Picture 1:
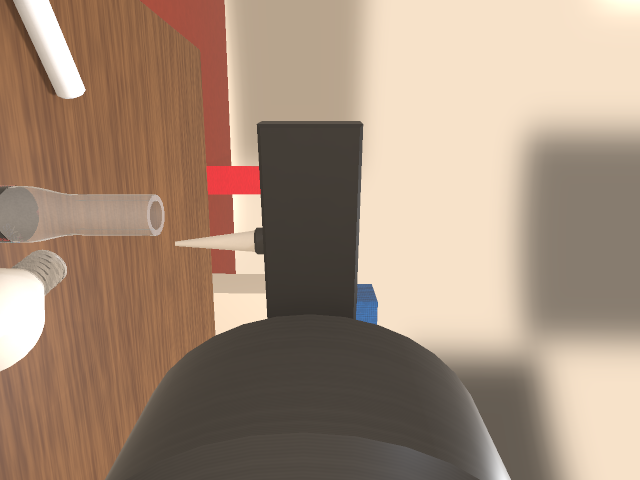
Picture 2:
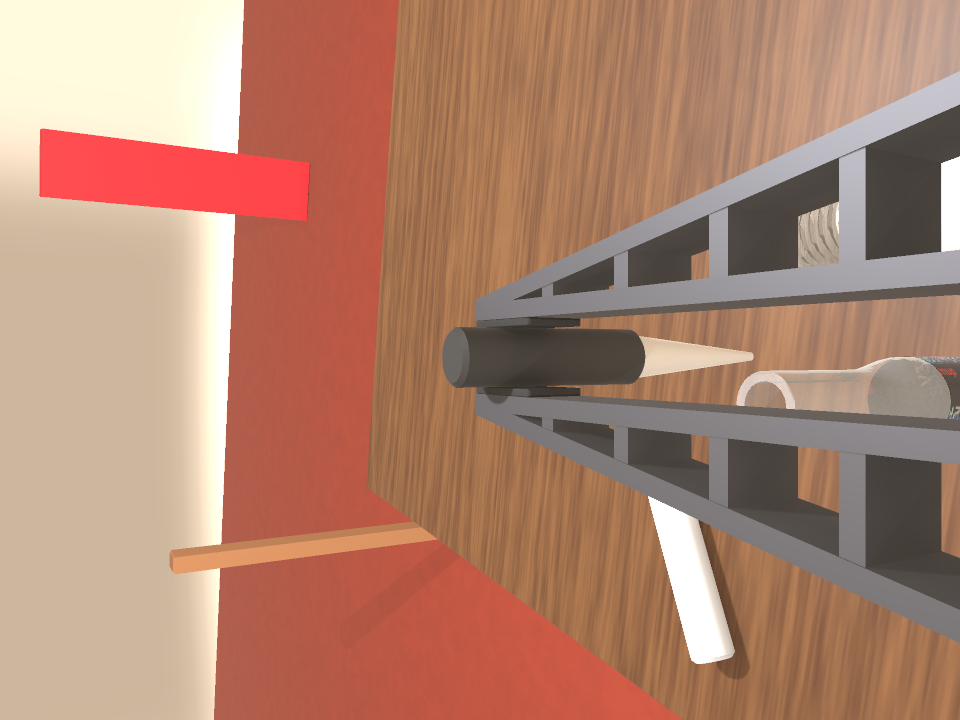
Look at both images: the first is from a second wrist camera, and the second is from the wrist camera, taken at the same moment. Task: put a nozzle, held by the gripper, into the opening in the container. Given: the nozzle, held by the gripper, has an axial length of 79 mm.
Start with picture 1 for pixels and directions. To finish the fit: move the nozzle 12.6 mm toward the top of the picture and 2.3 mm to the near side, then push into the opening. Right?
Not yet. Tilt the nozzle's back end 2.1 degrees toward the bottom of the picture and 5.5 degrees to the near side, pivoting on its tip. Then make that move, and guide it straight in.
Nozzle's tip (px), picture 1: (175, 243)
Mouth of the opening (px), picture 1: (156, 215)
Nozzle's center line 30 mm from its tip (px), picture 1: (243, 241)
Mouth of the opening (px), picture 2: (764, 406)
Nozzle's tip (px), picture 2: (750, 356)
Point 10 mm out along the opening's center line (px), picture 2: (737, 408)
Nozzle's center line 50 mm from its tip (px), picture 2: (575, 357)
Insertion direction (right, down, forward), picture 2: [0.85, 0.00, 0.53]
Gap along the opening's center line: 7.6 mm
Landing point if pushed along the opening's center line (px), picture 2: (771, 356)
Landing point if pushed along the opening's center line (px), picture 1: (158, 243)
